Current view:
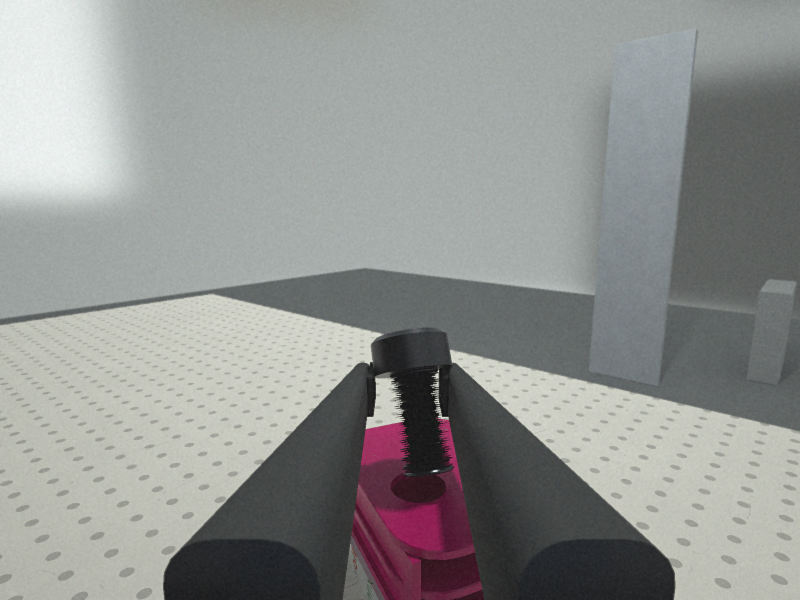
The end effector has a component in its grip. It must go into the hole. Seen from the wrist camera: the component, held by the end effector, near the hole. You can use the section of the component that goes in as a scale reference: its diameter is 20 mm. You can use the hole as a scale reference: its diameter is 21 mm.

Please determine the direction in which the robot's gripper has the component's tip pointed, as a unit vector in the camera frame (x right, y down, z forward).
[0.14, 0.96, -0.24]
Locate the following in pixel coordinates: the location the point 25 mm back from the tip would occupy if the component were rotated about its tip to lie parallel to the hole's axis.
(429, 410)
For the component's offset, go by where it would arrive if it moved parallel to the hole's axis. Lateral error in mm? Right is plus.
4 mm
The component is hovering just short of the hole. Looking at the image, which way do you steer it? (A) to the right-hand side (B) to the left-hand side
B
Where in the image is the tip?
(428, 472)
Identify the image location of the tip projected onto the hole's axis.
(418, 473)
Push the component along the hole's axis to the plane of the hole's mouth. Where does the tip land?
(428, 485)
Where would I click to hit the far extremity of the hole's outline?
(418, 470)
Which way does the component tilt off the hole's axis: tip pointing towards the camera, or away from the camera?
Towards
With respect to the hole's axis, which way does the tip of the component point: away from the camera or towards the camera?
Towards
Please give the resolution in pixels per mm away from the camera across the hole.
1.5
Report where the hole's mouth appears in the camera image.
(418, 485)
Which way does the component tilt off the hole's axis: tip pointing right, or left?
Right
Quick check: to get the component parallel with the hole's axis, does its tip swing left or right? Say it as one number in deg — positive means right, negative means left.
-10
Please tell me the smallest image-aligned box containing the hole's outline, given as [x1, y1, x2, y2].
[390, 470, 445, 502]
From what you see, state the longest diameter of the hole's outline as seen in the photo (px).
56
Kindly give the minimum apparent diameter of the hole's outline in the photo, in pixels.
32
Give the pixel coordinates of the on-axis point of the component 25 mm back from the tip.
(418, 405)
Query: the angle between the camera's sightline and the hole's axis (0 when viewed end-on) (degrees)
58
